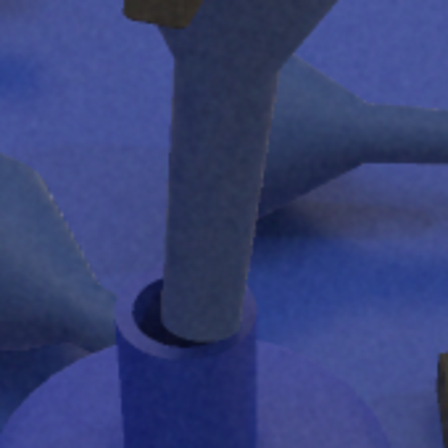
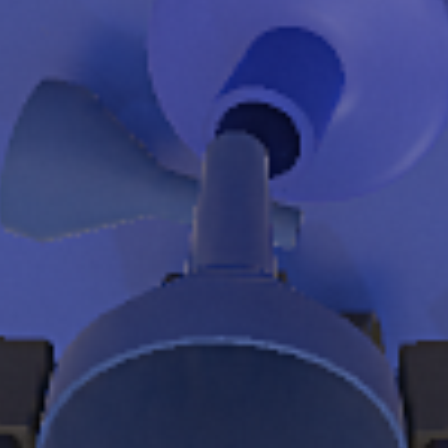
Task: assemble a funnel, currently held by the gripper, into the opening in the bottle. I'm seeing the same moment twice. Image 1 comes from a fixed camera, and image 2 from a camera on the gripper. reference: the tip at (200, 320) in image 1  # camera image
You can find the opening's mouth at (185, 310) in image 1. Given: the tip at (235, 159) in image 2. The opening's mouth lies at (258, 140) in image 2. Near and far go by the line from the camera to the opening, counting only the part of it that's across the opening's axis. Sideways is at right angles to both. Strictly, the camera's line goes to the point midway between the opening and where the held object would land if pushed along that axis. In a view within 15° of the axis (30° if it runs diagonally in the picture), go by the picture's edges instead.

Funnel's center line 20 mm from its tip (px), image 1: (214, 188)
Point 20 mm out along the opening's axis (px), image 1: (181, 196)
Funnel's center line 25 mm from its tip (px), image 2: (231, 245)
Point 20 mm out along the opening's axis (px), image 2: (227, 198)
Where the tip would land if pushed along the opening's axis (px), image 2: (238, 154)
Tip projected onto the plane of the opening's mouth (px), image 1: (201, 330)

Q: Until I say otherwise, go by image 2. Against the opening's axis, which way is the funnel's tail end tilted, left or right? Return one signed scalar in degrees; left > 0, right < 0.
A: -13

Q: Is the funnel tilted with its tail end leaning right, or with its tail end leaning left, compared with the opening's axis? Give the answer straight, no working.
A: Right

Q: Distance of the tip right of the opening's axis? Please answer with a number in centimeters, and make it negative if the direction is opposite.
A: -0.2

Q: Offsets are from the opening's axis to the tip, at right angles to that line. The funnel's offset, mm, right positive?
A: -2 mm

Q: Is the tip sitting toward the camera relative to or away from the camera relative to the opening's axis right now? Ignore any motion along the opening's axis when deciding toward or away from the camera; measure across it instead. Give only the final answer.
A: Away

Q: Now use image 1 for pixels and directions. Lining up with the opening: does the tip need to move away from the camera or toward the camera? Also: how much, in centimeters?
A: Away, 0.4 cm
